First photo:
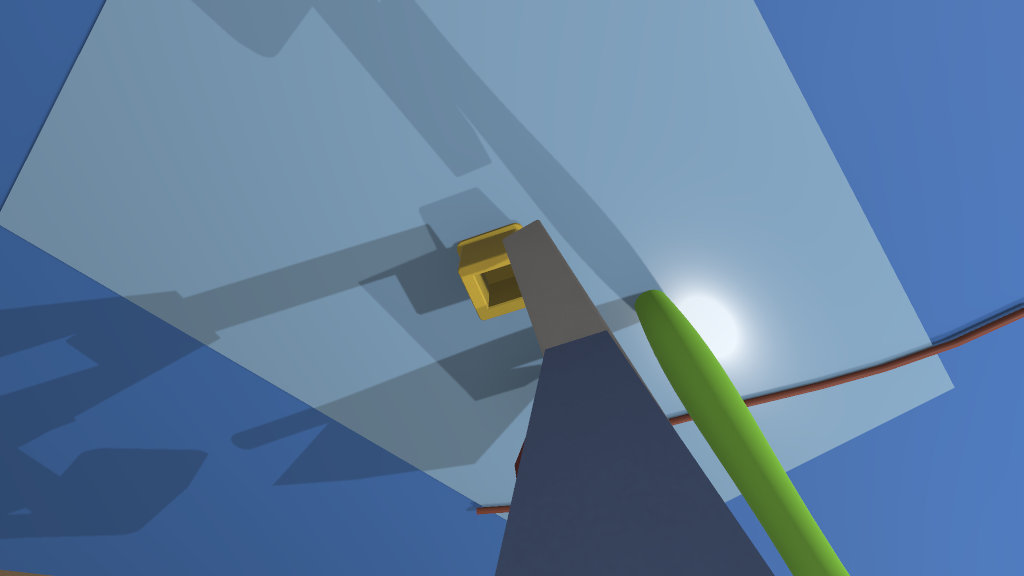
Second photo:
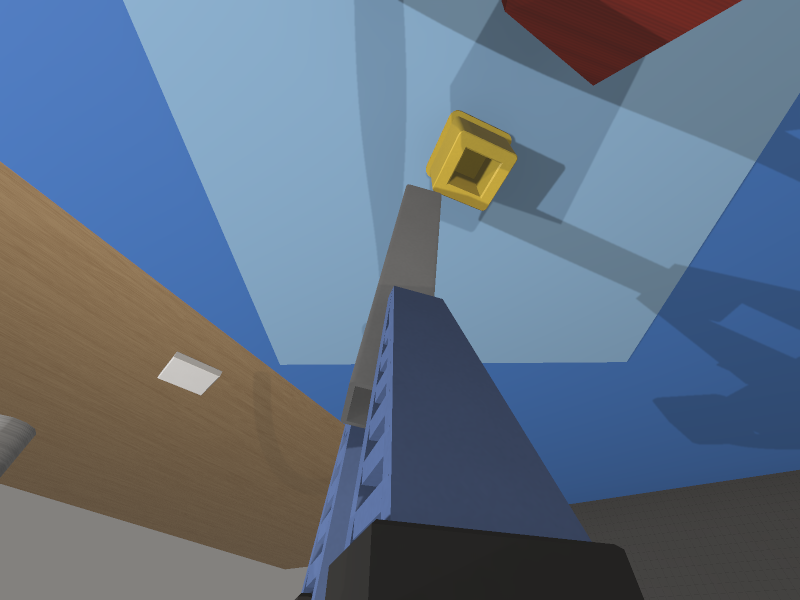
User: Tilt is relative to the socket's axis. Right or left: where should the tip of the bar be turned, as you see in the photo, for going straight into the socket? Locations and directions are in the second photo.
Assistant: left
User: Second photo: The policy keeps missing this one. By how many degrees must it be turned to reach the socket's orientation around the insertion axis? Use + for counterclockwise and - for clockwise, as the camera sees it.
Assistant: -9°
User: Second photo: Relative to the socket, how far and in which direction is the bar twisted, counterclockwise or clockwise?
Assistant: It's twisted 9° counterclockwise.
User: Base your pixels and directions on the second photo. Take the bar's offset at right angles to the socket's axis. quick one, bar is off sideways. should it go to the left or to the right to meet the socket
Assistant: to the right
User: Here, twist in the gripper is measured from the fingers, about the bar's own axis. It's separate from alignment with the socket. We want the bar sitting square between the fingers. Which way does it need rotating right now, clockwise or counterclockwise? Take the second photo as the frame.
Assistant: It needs rotating clockwise, by 7°.
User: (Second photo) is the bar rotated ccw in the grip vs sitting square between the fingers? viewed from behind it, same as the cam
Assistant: yes
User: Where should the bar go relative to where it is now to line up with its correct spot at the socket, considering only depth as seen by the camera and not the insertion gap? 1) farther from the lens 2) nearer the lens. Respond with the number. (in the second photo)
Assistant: 2
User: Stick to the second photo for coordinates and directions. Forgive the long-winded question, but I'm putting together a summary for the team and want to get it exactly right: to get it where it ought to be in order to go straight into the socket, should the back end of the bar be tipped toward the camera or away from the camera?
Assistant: Away
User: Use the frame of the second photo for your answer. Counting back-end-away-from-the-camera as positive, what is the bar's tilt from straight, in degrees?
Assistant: -4 degrees
